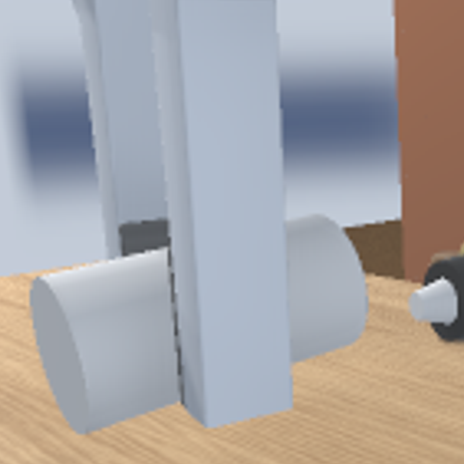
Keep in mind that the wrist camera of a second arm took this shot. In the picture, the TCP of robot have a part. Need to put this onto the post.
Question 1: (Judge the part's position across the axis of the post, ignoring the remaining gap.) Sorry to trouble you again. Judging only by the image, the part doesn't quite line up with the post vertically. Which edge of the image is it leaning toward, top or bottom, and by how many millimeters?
Top, 5.5 mm
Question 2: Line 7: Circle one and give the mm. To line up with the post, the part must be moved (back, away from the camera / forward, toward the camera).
Forward, toward the camera, 1.7 mm
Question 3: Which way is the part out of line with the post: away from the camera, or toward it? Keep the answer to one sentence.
It is out of line away from the camera.
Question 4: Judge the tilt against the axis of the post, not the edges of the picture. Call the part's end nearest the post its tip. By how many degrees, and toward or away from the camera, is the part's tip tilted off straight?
3 degrees, away from the camera.
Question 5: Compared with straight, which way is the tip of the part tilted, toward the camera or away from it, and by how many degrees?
Away from the camera, 3°
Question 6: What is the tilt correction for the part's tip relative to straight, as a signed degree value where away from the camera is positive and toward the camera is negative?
-3°
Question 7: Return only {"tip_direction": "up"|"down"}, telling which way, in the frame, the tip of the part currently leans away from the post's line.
{"tip_direction": "up"}
